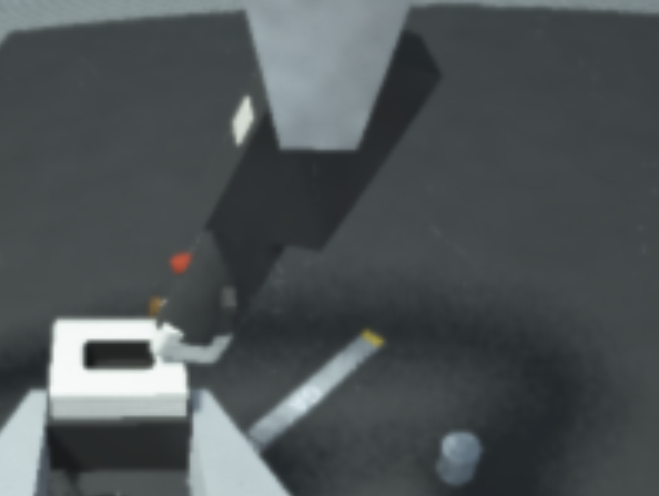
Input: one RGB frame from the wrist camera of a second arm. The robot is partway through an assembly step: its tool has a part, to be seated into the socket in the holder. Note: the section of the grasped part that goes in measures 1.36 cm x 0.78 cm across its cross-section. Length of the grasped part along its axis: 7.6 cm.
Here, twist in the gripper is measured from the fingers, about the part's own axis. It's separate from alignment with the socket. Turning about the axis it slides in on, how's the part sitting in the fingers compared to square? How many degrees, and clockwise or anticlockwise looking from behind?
13 degrees anticlockwise
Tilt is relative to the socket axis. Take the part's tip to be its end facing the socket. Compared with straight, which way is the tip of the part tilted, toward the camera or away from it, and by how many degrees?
Away from the camera, 12°
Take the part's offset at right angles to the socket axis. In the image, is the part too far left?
No
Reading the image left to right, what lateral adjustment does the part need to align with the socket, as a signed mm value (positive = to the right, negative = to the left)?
-12.8 mm
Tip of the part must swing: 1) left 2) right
2
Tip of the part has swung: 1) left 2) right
1
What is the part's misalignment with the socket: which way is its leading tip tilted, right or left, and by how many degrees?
Left, 16 degrees
